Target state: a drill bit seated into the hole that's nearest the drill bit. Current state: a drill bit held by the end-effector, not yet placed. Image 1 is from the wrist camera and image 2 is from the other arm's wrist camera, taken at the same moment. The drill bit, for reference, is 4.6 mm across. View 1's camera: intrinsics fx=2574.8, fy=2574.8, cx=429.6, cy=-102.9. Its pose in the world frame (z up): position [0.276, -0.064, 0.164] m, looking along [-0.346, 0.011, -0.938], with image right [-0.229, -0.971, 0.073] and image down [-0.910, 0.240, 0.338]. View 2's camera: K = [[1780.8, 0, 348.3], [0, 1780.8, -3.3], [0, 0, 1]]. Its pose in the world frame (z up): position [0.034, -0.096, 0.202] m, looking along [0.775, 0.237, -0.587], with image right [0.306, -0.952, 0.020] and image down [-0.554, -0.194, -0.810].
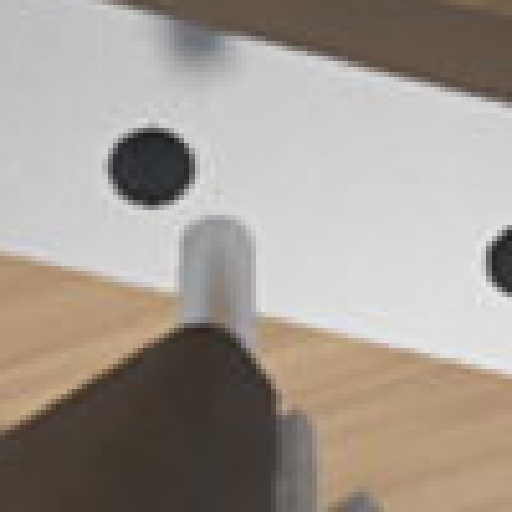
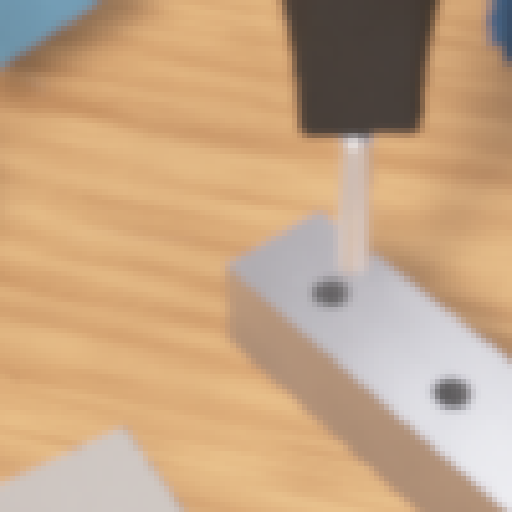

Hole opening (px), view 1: (151, 167)
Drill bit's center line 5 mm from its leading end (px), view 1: (216, 283)
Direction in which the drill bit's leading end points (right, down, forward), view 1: [-0.06, -0.33, 0.94]
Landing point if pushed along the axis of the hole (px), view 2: (352, 308)
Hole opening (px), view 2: (331, 292)
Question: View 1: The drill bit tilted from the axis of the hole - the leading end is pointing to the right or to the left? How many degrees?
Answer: 1 degree right
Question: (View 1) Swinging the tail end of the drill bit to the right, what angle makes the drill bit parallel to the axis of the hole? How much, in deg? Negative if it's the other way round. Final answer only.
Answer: +1
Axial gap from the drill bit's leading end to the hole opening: 8.5 mm
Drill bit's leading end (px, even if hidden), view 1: (217, 245)
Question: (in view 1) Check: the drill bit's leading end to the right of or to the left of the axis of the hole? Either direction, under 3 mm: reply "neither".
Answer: Right
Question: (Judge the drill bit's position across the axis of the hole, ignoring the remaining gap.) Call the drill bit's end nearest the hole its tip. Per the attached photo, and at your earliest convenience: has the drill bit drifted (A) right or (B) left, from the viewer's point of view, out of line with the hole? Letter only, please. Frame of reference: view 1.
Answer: A
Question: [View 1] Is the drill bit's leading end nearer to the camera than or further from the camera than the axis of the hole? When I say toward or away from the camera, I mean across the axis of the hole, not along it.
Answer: Further
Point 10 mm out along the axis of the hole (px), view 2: (332, 242)
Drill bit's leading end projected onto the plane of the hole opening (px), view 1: (218, 182)
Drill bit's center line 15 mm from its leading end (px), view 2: (355, 185)
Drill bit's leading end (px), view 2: (353, 266)
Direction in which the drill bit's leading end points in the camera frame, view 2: [-0.02, 0.82, 0.57]
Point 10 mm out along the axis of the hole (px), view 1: (146, 241)
